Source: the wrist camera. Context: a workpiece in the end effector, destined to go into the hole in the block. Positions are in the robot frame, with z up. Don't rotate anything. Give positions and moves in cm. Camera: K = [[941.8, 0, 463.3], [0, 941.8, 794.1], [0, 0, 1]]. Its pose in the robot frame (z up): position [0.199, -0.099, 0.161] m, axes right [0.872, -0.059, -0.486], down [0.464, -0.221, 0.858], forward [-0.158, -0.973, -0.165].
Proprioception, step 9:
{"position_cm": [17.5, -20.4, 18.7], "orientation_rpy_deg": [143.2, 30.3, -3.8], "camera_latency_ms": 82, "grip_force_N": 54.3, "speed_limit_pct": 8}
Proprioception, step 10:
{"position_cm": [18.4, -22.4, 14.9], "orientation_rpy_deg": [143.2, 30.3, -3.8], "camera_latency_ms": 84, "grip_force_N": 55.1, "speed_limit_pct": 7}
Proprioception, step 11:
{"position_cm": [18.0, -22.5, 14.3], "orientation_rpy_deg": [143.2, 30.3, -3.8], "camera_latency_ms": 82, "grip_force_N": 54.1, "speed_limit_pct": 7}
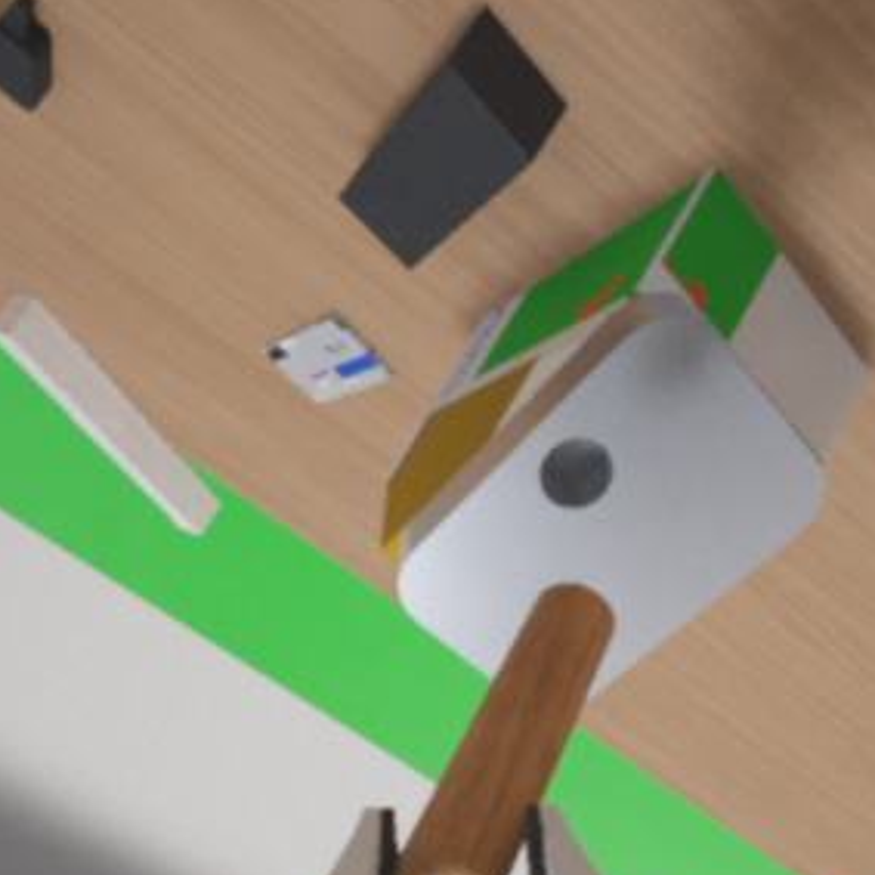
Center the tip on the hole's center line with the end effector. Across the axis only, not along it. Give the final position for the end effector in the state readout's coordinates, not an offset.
[18.3, -22.1, 13.8]
